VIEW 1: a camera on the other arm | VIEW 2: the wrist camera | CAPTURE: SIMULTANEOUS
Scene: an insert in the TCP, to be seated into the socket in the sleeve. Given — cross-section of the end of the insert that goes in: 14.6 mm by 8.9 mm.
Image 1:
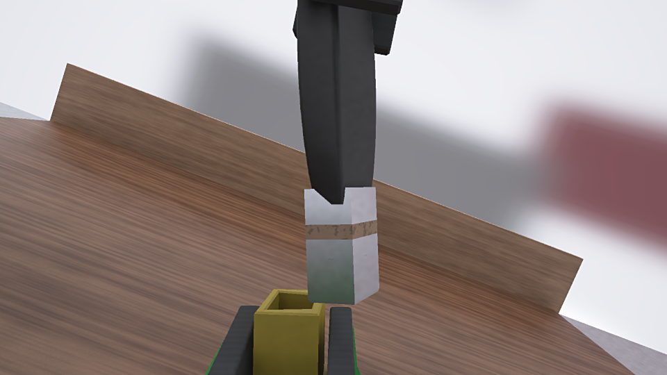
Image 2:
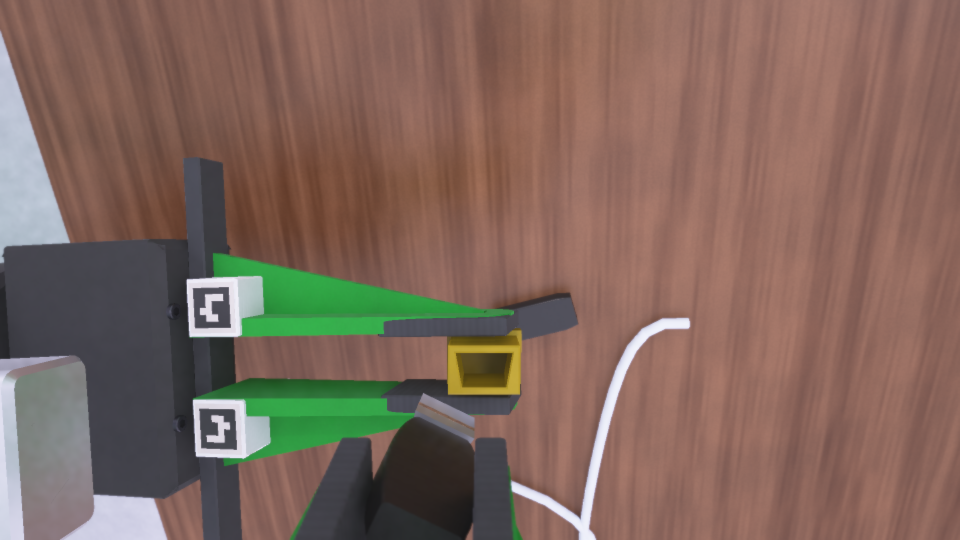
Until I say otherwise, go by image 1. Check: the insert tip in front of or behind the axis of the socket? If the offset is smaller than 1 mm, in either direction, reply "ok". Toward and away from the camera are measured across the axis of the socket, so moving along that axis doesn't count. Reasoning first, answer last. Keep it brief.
Leading end at (347,295), socket at (293,300)
Gap along the axis ≈ 4.3 mm
Pushed straight in, it lands at (346,317)
Its miss has a component of 16.9 px toward the viewer
Scale that way ≈ 1.41 px/mm
Offset = 16.9 / 1.41 = 12.0 mm
Final answer: in front

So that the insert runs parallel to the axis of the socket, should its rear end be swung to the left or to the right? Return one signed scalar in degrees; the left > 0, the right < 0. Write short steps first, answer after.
Leading end at (347,295)
50 mm back along its center line: (338,42)
If it were straight, that would be at (352,40)
The difference has a component of 13.8 px to the left
At about 5.09 px/mm, that's 13.8 / 5.09 = 2.7 mm
Its rear end leans asin(2.7 / 50) = 3° that way, so its leading end points to the right
Final answer: -3

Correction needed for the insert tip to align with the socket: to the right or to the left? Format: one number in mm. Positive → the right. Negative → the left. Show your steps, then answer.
Leading end at (347,295), socket at (293,300)
Gap along the axis ≈ 4.3 mm
Pushed straight in, it lands at (346,317)
Its miss has a component of 53.5 px to the right
Scale that way ≈ 4.77 px/mm
Offset = 53.5 / 4.77 = 11.2 mm
Final answer: -11.2

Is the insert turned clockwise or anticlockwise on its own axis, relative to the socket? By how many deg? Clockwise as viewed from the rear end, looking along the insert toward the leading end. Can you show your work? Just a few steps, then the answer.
Across its leading end, its midline runs from (328,293) to (366,297)
Matched to the socket, that would run from (325,296) to (368,295)
So it's rolled about 26° clockwise
Final answer: clockwise, 26°

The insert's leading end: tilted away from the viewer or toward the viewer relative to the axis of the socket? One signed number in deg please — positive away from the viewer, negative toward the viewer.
-1

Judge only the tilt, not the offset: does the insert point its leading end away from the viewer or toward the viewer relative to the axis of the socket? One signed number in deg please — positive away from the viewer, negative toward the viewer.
-1
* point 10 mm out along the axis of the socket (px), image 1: (294,255)
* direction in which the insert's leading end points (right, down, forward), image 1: [0.04, 1.00, -0.01]
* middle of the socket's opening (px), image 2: (484,370)
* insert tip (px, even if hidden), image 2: (441,420)
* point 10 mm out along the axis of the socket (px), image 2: (484,378)
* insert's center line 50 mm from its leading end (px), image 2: (426,486)
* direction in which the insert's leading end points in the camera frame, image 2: [-0.01, 0.02, 1.00]
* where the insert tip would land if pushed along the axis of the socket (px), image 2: (442,415)
